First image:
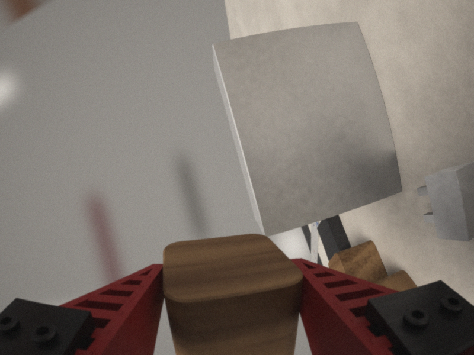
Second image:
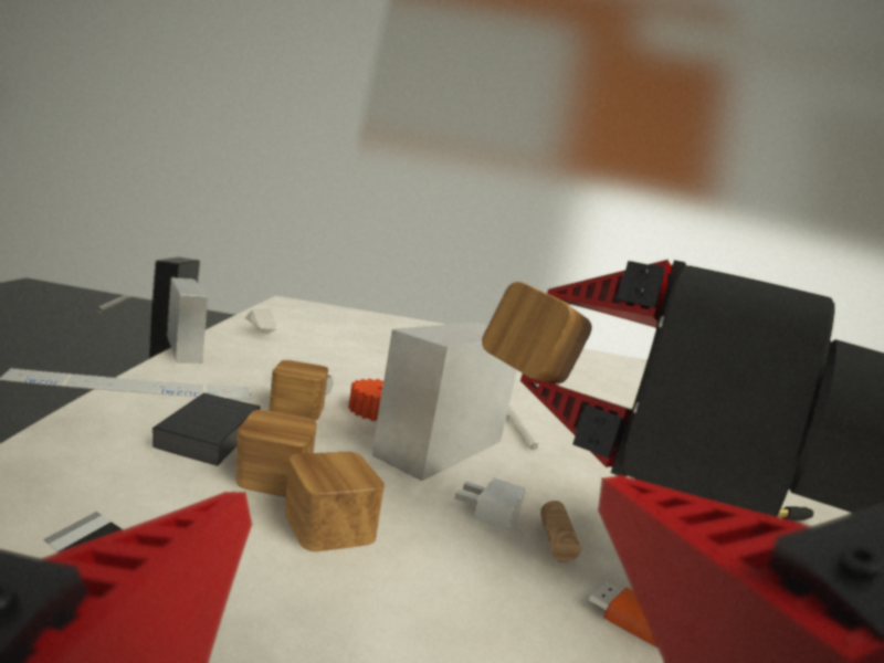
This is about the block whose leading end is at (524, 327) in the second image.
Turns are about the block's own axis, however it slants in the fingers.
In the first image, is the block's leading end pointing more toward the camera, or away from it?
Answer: Away

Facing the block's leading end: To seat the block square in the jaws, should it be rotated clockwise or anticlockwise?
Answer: Anticlockwise

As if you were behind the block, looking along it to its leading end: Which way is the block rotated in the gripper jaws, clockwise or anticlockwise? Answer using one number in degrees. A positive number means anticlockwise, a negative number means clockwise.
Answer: 11

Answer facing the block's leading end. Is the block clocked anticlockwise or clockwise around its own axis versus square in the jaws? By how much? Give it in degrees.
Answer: Clockwise, 11 degrees
